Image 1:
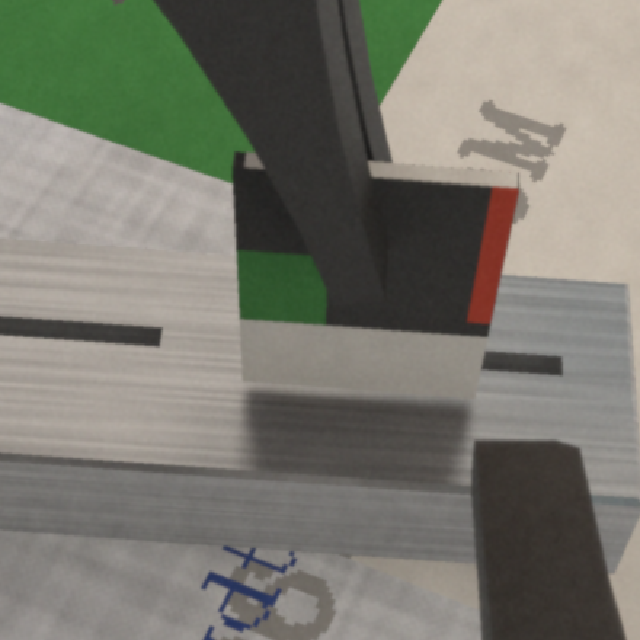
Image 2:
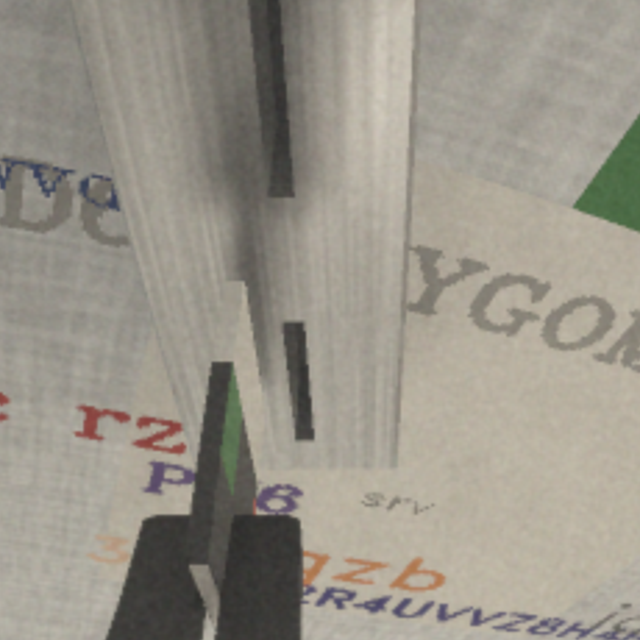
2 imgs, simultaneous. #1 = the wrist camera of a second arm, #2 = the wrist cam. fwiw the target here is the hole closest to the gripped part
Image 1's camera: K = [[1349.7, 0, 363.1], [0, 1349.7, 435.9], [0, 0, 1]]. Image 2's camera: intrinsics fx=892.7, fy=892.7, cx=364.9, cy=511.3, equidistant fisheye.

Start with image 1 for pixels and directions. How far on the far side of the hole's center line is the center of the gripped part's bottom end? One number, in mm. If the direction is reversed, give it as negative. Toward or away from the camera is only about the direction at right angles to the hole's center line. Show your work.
Image 1: leading end at (359, 382), hole at (448, 357)
Image 2: leading end at (246, 351), hole at (299, 386)
Let g be the gap along the axis, d the offset away from image 1's camera, and s the offset to the right in image 1
s ≈ -9.0 mm
In image 1 it looks -4.0 mm out along the axis: 0.6 g + 0.8 d + 0.04 s = -4.0
In image 2 it looks -3.8 mm out along the axis: 0.8 g - 0.02 d + 0.6 s = -3.8
Solving: g = 1.9 mm, d = -5.9 mm
Final answer: -5.9

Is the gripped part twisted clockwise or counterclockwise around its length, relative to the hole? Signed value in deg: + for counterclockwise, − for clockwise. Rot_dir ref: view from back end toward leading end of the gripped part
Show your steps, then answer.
Across its leading end, its midline runs from (243, 374) to (474, 391)
Matched to the hole, that would run from (243, 374) to (474, 391)
So it's rolled about 0°
Final answer: 0

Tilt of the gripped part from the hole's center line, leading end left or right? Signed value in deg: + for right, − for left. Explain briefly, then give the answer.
Leading end at (359, 382)
30 mm back along its center line: (375, 185)
If it were straight, that would be at (374, 179)
The difference has a component of 1.6 px right
At about 11.78 px/mm, that's 1.6 / 11.78 = 0.1 mm
Its back end leans asin(0.1 / 30) = 0° that way
Final answer: 0

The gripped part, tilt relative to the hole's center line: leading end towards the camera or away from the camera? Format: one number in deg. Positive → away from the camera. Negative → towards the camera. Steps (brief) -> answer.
Leading end at (359, 382)
30 mm back along its center line: (375, 185)
If it were straight, that would be at (374, 179)
The difference has a component of 6.1 px towards the camera
At about 8.7 px/mm, that's 6.1 / 8.7 = 0.7 mm
Its back end leans asin(0.7 / 30) = 1° that way, so its leading end points away from the camera
Final answer: 1
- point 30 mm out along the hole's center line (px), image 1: (482, 157)
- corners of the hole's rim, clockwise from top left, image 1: (335, 340), (562, 356), (562, 375), (333, 359)
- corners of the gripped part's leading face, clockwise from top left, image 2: (224, 279), (244, 279), (265, 411), (249, 411)
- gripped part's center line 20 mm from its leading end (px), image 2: (228, 504)
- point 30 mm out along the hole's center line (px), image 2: (289, 613)
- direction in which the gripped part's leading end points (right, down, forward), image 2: [0.02, -0.88, 0.48]
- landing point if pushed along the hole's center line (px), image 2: (248, 338)
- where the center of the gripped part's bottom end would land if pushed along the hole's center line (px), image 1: (358, 393)
